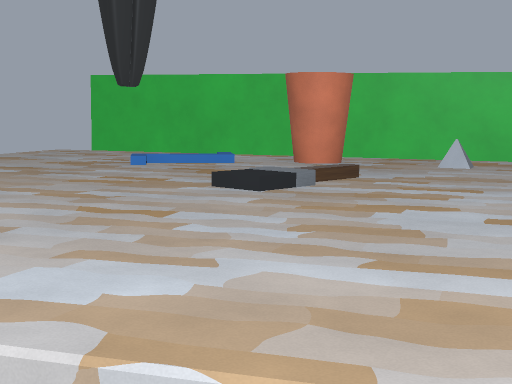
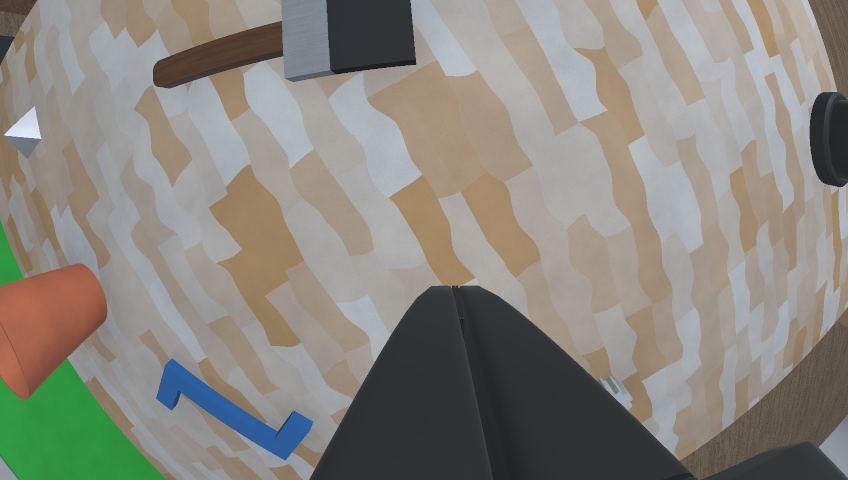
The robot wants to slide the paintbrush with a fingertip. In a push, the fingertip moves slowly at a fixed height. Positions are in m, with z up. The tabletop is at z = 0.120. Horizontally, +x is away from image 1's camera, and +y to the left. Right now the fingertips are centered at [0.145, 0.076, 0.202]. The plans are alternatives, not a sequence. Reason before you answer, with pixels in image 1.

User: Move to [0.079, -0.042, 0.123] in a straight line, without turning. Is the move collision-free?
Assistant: Path of the gripper's tip: [128, 86] to [260, 183]
Height above the table: 0.082 m to 0.003 m
After 0.141 m, a finger hits the paintbrush at [243, 172].
Answer: No.

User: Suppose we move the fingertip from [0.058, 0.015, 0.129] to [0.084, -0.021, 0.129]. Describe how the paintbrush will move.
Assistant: Center of mass: [287, 176]
Path: [187, 178] to [235, 175]
The line of the push goes through the center of mass.
That leaves almost no lever to turn it.
Answer: It slides along with almost no turn.
